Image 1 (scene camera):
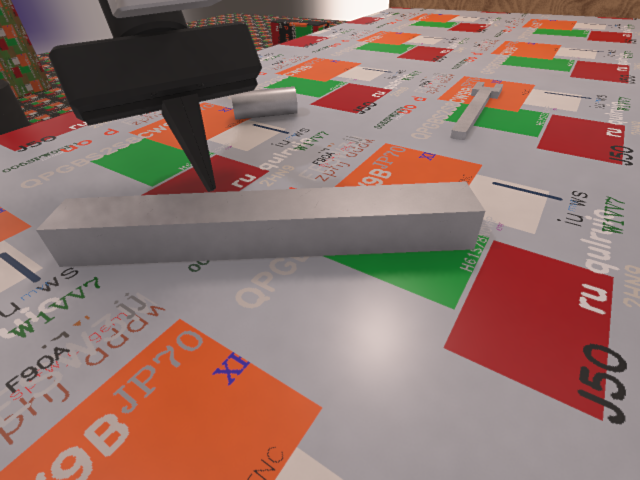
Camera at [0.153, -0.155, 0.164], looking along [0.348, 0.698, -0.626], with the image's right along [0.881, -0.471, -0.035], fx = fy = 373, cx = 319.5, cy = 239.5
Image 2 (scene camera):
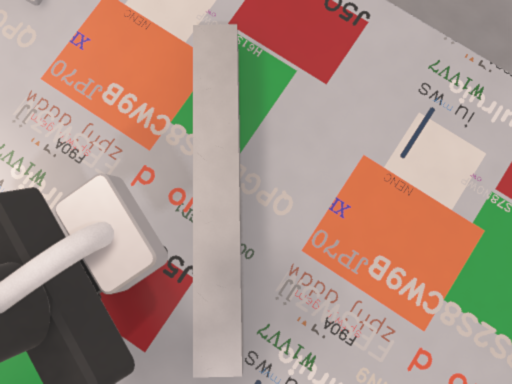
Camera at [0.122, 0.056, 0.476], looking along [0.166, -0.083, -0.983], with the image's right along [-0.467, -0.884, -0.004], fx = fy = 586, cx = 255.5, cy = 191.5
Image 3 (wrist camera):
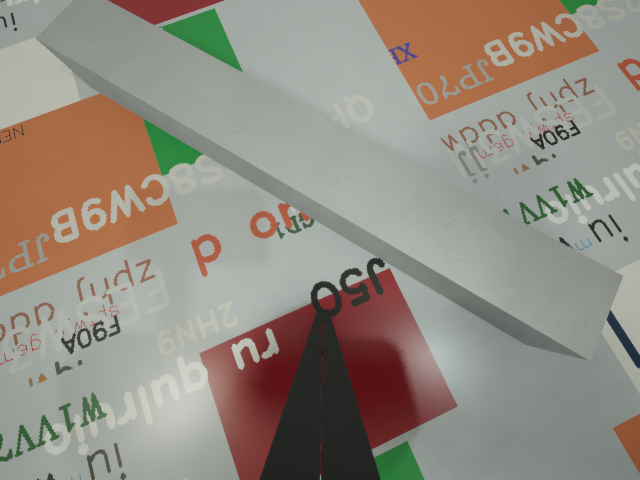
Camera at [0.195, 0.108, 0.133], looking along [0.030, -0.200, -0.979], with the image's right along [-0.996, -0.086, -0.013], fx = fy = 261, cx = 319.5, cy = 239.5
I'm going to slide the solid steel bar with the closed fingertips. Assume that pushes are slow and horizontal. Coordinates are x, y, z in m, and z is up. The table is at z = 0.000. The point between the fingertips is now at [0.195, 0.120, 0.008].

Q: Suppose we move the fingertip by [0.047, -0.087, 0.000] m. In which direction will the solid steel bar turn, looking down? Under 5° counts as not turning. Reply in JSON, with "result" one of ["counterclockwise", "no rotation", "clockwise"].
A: {"result": "clockwise"}
